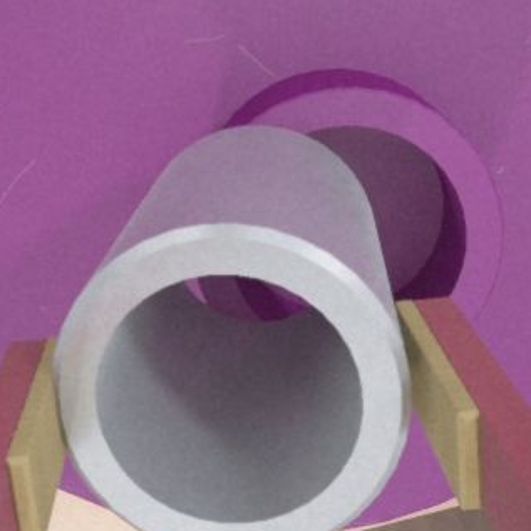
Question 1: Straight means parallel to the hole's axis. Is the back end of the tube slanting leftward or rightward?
It slants leftward.

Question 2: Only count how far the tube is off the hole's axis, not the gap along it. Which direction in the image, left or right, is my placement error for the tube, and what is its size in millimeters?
Left, 13.2 mm

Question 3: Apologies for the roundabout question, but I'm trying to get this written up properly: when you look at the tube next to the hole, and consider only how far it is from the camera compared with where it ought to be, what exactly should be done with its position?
Move it farther from the camera

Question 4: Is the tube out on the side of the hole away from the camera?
No

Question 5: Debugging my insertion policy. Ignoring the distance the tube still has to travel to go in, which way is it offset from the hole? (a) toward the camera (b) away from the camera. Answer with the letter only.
a
